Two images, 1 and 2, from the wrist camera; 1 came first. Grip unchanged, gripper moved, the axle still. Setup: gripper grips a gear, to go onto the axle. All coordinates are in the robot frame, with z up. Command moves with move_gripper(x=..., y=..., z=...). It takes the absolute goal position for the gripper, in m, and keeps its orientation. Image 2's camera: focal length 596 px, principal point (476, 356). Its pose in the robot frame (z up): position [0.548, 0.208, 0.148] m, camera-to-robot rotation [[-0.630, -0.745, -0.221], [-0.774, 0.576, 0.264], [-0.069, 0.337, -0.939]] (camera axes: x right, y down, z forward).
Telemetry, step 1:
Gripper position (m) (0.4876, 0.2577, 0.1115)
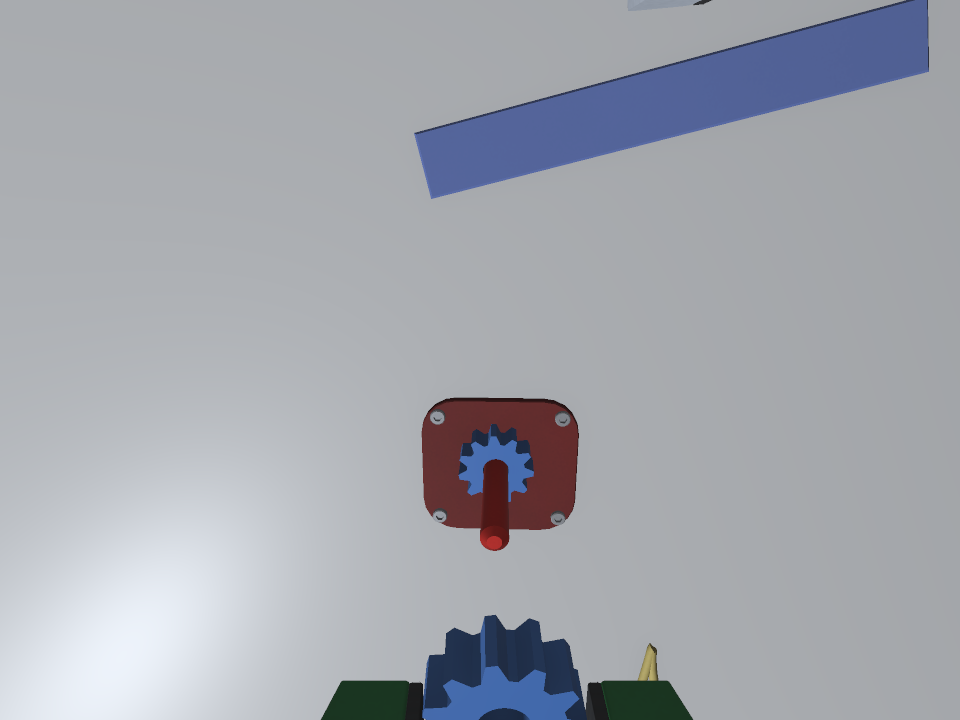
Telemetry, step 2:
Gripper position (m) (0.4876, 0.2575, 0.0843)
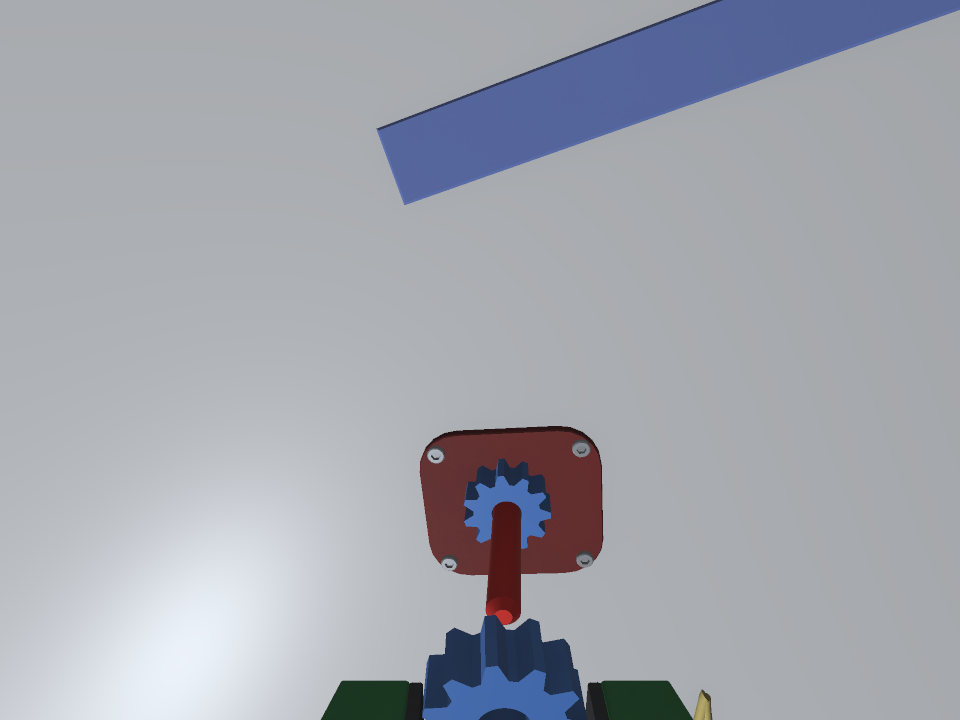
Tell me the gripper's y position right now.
0.2575 m
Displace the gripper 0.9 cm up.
move_gripper(x=0.4876, y=0.2575, z=0.0933)
